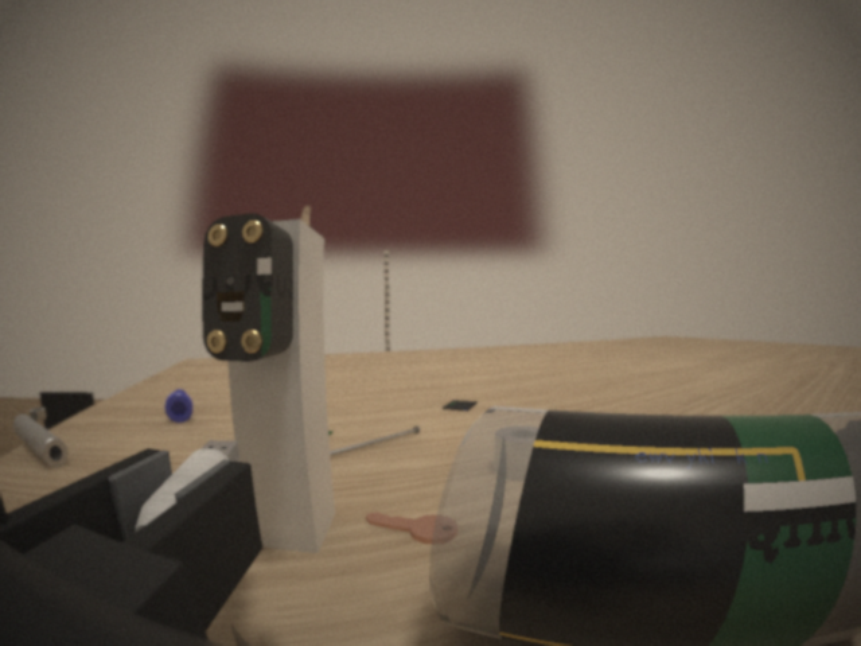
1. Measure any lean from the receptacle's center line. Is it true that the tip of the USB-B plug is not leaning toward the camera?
Yes

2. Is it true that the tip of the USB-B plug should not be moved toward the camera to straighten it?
No

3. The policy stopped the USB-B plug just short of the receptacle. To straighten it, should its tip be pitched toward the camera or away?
Its tip should be pitched toward the camera.

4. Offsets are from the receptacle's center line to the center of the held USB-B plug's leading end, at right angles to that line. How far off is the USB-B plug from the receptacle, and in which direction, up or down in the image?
36 mm down
